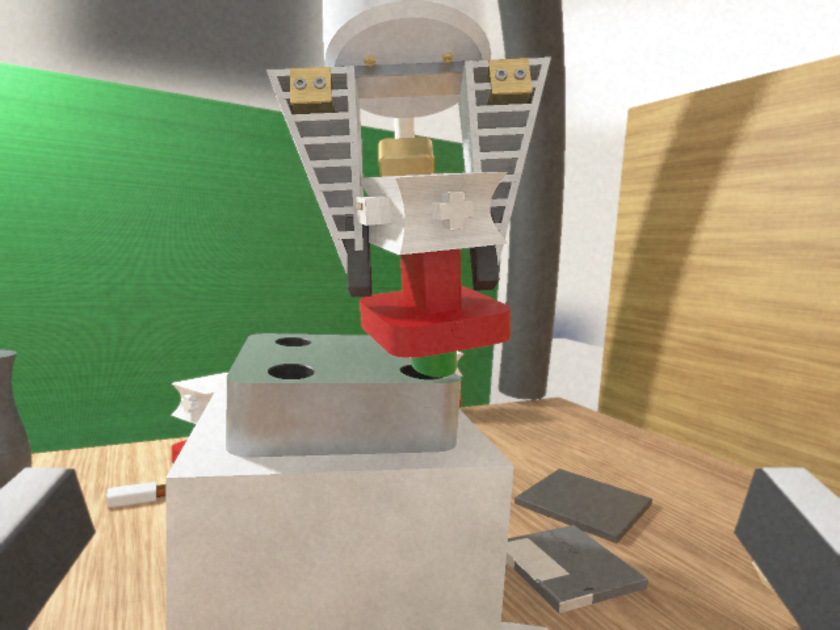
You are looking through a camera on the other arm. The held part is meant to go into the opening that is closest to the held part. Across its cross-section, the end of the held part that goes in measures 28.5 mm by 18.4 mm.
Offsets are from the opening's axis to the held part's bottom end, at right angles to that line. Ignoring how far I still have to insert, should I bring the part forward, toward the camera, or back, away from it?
I should bring it back.
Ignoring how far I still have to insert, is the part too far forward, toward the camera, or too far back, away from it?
It's too far forward.
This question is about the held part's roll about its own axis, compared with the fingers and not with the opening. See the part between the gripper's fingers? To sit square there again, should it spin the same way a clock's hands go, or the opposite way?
It should spin the same way as a clock's hands, by 18°.
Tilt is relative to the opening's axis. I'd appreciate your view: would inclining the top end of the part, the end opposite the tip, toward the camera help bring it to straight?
No
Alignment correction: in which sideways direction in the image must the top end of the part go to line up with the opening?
Right
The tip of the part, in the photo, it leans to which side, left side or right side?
right
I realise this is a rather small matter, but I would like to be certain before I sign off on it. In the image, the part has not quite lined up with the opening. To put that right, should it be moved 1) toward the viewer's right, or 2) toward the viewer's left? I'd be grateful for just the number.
2
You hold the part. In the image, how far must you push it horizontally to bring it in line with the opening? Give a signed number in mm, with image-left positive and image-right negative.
+5.0 mm
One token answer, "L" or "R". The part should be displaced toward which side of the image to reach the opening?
L
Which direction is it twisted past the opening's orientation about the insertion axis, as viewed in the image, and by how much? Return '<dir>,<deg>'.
counterclockwise,8
